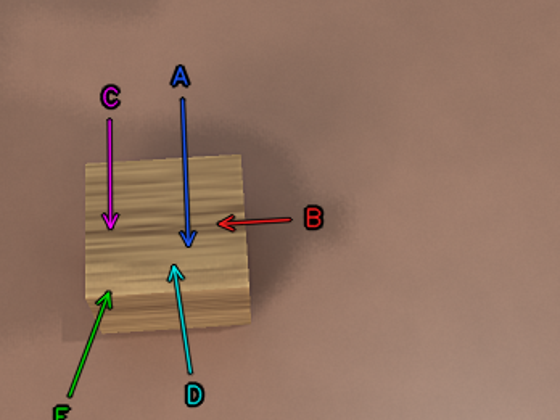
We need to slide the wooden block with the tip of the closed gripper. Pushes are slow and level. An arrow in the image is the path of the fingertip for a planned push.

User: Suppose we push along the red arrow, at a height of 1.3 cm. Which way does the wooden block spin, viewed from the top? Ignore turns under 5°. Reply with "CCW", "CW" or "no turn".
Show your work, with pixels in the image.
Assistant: The push goes from (289, 219) to (219, 224).
In the image, it goes mostly left.
The center of mass is at (170, 245). Projected to the push's height, it's at (171, 252).
The push's line passes above the center of mass.
Pushing left, above the center of mass, turns it counterclockwise.
Answer: CCW
